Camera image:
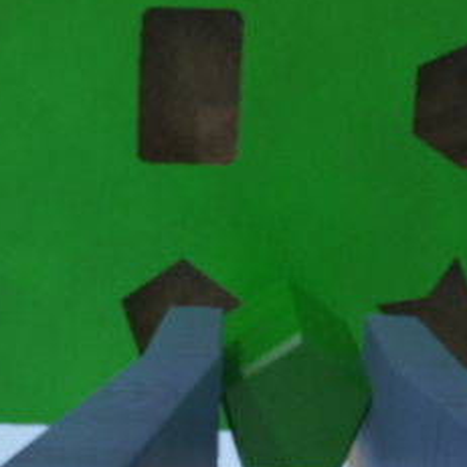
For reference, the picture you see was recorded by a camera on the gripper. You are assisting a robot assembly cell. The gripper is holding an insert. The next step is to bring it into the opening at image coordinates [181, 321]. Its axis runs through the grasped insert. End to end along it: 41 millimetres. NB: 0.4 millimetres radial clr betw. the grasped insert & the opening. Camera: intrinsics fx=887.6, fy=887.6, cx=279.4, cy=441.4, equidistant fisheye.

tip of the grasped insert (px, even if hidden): (282, 340)
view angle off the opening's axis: 17°
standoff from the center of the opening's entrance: 15.0 mm
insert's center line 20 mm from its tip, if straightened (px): (288, 373)
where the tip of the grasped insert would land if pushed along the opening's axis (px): (278, 320)
